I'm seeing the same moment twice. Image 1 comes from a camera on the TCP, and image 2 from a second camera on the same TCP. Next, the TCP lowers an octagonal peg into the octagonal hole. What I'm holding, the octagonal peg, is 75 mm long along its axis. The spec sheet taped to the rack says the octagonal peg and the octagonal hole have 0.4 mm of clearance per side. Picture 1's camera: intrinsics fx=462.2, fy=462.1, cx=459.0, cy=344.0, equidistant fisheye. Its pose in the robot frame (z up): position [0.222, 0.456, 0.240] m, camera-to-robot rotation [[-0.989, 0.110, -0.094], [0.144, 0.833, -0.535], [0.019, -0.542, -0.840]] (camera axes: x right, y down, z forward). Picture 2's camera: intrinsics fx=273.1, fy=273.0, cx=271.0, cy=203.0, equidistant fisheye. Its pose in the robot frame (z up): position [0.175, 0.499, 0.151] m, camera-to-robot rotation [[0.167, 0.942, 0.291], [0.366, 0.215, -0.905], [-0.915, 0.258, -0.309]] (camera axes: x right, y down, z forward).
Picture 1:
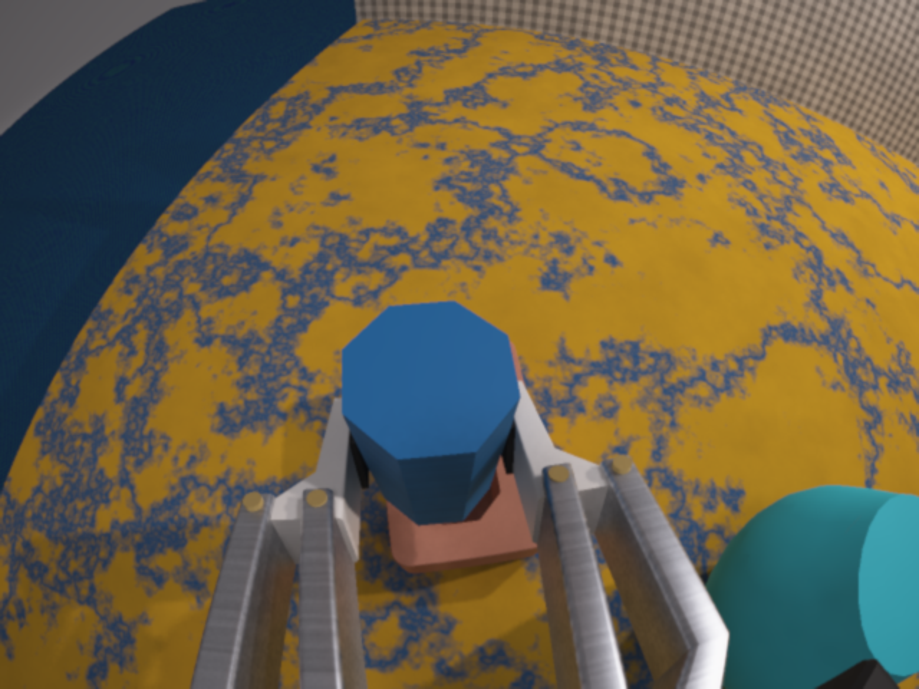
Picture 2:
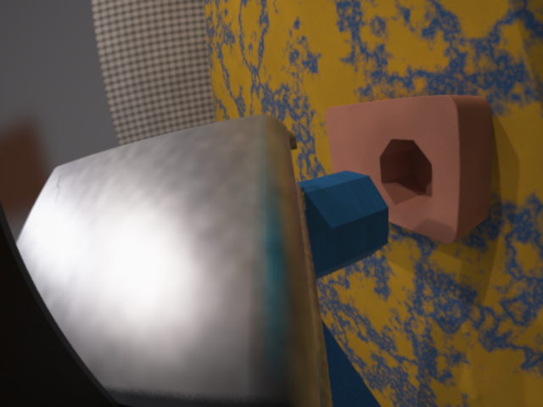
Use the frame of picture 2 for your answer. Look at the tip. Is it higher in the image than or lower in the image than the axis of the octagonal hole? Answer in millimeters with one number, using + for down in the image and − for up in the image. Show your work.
Tip at [359, 213], octagonal hole at [404, 174]
Gap along the axis ≈ 39.2 mm
Pushed straight in, it lands at [414, 192]
Its miss has a component of 20.3 px down in the image
Scale that way ≈ 1.87 px/mm
Offset = 20.3 / 1.87 = 10.9 mm
Answer: 10.9

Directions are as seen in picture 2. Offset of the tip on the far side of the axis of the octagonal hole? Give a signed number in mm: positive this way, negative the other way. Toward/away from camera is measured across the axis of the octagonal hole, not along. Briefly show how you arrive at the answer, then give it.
Picture 2: tip at [359, 213], octagonal hole at [404, 174]
Picture 1: tip at [434, 473], octagonal hole at [455, 481]
Let g be the gap along the axis, d the offset away from picture 2's camera, and s the offset downward in picture 2
s ≈ 10.8 mm
In picture 2 it looks 24.5 mm out along the axis: 0.69 g + 0.72 d - 0.04 s = 24.5
In picture 1 it looks -7.4 mm across the axis (right is positive): -0.55 d - 0.83 s = -7.4
Solving: g = 39.1 mm, d = -2.8 mm
Answer: -2.8
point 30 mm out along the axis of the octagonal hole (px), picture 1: [456, 460]
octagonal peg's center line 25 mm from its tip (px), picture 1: [433, 450]
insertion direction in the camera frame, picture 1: [-0.02, 0.54, 0.84]
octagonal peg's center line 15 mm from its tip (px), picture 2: [332, 222]
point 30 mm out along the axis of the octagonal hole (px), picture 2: [363, 187]
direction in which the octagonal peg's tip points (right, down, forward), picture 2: [0.91, -0.25, 0.32]
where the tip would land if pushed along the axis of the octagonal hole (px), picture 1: [437, 498]
